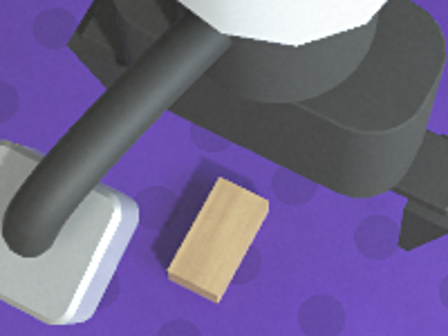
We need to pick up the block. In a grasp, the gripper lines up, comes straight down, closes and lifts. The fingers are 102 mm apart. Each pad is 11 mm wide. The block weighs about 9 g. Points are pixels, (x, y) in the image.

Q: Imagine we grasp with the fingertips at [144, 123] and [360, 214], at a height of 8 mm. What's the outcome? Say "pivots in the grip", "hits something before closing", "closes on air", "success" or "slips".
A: closes on air
